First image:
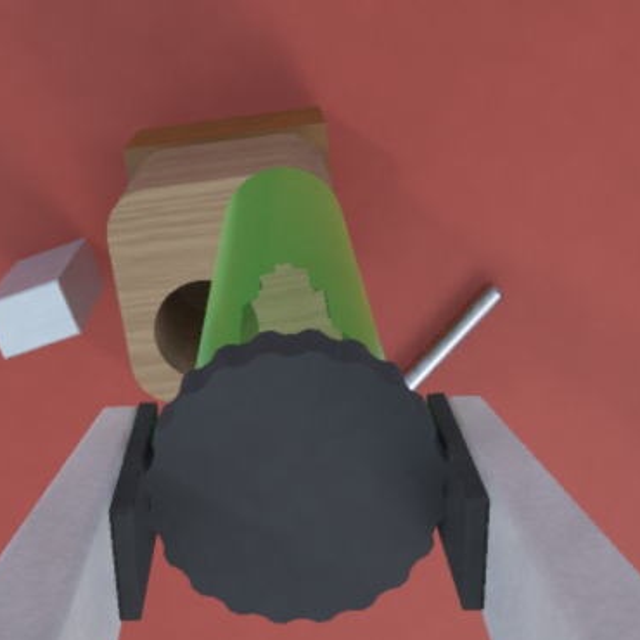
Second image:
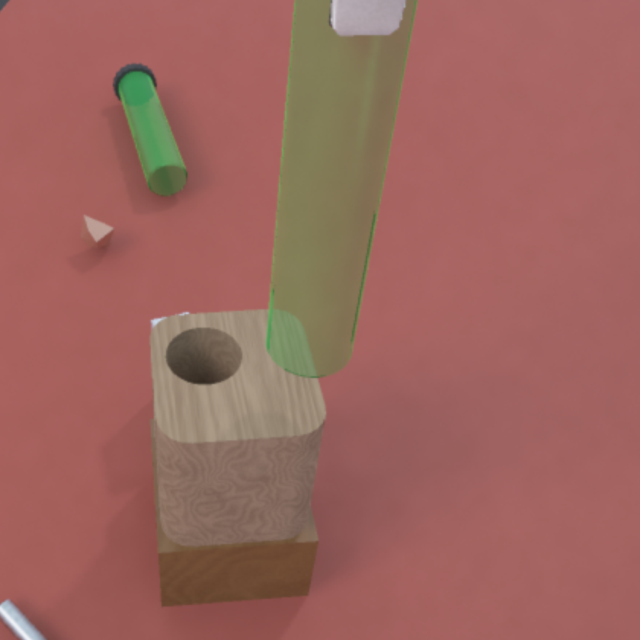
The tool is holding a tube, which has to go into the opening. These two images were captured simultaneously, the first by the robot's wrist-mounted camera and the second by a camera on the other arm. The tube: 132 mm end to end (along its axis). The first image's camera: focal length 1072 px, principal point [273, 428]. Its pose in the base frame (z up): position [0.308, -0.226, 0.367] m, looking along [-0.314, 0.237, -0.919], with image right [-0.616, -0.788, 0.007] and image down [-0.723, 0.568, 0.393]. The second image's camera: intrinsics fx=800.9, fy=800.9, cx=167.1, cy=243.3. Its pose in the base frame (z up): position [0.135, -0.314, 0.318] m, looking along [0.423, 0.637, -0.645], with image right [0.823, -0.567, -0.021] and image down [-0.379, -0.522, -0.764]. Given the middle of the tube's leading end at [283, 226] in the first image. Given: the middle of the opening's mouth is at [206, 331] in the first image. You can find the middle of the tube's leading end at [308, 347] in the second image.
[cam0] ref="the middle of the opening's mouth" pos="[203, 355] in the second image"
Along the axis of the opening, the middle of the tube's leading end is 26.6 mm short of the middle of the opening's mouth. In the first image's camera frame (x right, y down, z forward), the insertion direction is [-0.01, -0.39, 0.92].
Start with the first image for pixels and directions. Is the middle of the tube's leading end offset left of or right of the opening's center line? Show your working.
Leading end at [283, 226], opening at [206, 331]
Gap along the axis ≈ 26.6 mm
Pushed straight in, it lands at [281, 202]
Its miss has a component of 76.6 px right
Scale that way ≈ 4.0 px/mm
Offset = 76.6 / 4.0 = 19.2 mm
Final answer: Right
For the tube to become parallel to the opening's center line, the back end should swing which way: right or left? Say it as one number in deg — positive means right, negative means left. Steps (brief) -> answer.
Leading end at [283, 226]
50 mm back along its center line: [286, 288]
If it were straight, that would be at [287, 288]
The difference has a component of 1.2 px left
At about 5.6 px/mm, that's 1.2 / 5.6 = 0.2 mm
Its back end leans asin(0.2 / 50) = 0° that way
Final answer: 0
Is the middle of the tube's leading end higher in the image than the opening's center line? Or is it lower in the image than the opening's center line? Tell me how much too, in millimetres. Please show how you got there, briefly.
Leading end at [283, 226], opening at [206, 331]
Gap along the axis ≈ 26.6 mm
Pushed straight in, it lands at [281, 202]
Its miss has a component of 128.1 px up in the image
Scale that way ≈ 3.91 px/mm
Offset = 128.1 / 3.91 = 32.8 mm
Final answer: Higher, 32.8 mm
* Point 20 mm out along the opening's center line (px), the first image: [202, 357]
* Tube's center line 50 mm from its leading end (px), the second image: [325, 220]
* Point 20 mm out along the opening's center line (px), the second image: [204, 315]
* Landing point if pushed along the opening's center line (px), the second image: [301, 401]
